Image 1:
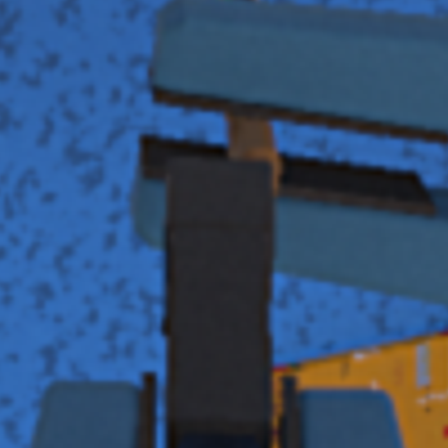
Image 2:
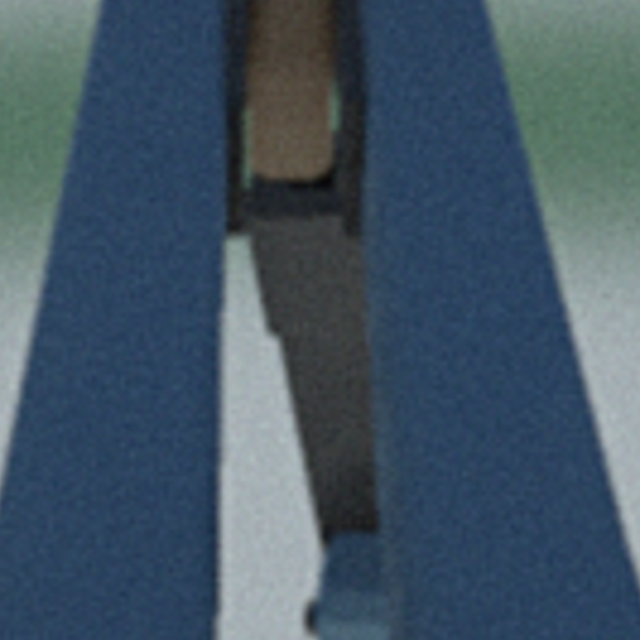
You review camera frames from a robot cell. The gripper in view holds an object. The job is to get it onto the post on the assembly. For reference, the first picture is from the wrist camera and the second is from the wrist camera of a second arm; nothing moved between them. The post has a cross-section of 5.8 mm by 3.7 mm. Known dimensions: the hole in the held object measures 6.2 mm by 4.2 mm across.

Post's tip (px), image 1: [257, 180]
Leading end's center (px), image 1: [218, 215]
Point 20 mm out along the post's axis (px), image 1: [269, 258]
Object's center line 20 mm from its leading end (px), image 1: [217, 331]
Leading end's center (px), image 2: [324, 170]
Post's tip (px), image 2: [289, 164]
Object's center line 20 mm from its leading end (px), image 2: [358, 364]
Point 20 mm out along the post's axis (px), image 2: [286, 368]
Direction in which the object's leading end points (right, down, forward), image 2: [-0.15, -0.79, -0.59]
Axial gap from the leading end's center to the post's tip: 3 mm
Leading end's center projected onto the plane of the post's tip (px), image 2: [325, 135]
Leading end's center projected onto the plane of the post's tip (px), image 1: [217, 203]

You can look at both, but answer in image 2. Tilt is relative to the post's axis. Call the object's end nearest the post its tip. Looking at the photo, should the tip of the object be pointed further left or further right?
It should be pointed further right.

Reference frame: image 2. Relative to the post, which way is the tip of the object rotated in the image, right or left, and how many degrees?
Left, 8 degrees

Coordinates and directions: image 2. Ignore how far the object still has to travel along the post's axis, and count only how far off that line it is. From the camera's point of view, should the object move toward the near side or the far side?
Toward the near side.

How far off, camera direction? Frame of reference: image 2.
3 mm too far from the camera.

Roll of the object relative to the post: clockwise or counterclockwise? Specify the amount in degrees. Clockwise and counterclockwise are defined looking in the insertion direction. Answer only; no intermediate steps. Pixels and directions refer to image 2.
7° counterclockwise
